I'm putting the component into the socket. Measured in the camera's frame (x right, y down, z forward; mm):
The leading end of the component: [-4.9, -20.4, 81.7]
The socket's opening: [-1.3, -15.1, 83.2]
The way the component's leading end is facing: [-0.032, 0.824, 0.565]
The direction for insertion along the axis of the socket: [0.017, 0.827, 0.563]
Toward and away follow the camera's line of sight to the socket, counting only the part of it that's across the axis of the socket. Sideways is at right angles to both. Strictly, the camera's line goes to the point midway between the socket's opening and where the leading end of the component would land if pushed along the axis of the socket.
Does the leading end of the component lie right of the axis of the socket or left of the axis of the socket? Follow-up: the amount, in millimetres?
3.4 mm left
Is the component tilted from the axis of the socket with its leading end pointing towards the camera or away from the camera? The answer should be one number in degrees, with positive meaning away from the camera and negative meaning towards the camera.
0
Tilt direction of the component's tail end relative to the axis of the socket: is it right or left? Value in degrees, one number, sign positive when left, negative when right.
-3
